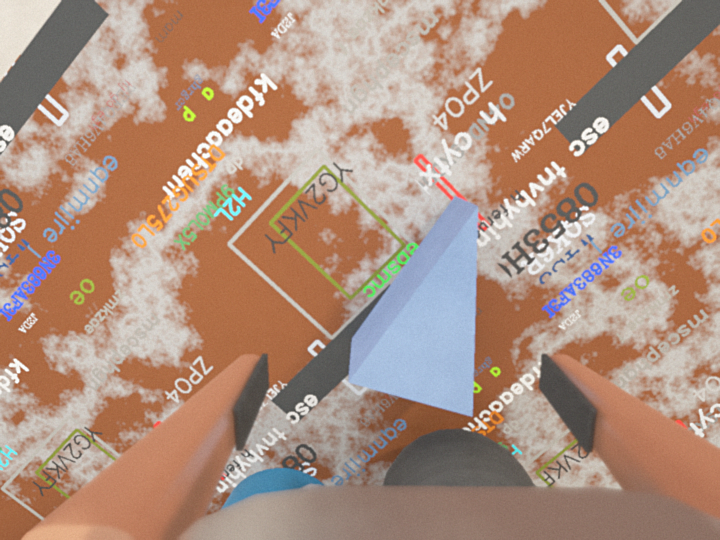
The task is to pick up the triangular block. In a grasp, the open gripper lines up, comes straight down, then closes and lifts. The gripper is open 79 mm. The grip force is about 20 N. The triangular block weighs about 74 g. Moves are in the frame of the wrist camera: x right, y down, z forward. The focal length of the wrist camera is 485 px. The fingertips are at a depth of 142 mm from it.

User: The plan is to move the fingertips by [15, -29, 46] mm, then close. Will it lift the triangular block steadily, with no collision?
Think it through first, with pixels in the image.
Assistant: Open fingertips: [329, 271] and [533, 270]
Their height above the table: 27 mm
Way in: clear.
The fingers overlap it by 17 mm from their tips.
Width at the pads: 21 mm
Once gripped, the pads press on it about 20° from head-on.
Weight: about 74 g
Center of mass: [424, 319], 22 mm horizontally from the middle of where it's gripped
The pads can hold that.
Answer: Yes.

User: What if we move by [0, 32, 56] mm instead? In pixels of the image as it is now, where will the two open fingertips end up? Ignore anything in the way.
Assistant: [294, 418] and [488, 419]

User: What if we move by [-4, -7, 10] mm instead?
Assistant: [262, 342] and [514, 342]

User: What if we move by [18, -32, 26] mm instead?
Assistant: [336, 261] and [564, 261]

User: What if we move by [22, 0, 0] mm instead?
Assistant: [344, 370] and [615, 370]

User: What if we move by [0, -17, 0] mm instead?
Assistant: [268, 311] and [539, 311]

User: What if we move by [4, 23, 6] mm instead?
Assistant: [286, 441] and [544, 442]

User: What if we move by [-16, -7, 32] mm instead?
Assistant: [240, 331] and [461, 331]

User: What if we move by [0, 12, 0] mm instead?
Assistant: [268, 412] and [539, 413]
